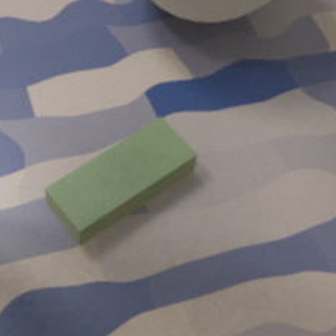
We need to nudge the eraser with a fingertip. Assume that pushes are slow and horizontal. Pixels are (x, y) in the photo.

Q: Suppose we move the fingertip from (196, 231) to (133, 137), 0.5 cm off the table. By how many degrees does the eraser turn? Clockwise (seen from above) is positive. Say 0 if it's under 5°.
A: -56
